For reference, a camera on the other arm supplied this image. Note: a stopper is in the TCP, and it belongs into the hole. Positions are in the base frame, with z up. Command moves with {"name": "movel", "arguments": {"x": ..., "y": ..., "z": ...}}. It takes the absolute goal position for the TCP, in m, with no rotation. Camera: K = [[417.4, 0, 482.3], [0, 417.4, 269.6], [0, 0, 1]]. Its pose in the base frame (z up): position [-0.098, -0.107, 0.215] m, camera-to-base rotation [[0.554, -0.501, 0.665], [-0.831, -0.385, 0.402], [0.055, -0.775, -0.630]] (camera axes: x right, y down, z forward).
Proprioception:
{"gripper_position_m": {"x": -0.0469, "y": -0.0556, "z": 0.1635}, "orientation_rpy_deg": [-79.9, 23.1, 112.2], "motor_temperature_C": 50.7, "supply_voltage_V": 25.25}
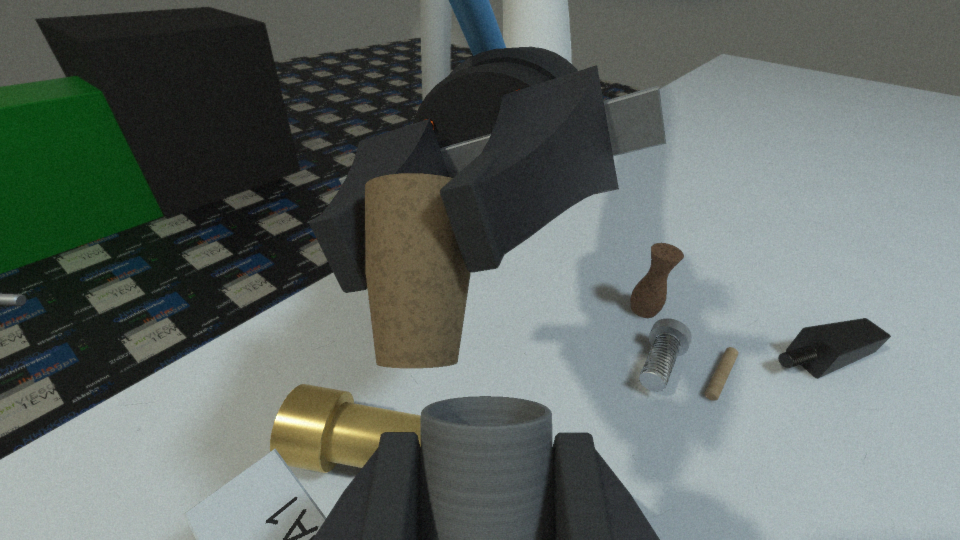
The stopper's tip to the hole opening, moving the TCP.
{"name": "movel", "arguments": {"x": -0.0476, "y": -0.0744, "z": 0.1634}}
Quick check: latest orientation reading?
[-79.9, 23.1, 112.2]
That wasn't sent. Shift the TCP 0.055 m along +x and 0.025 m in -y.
{"name": "movel", "arguments": {"x": 0.0081, "y": -0.0806, "z": 0.1635}}
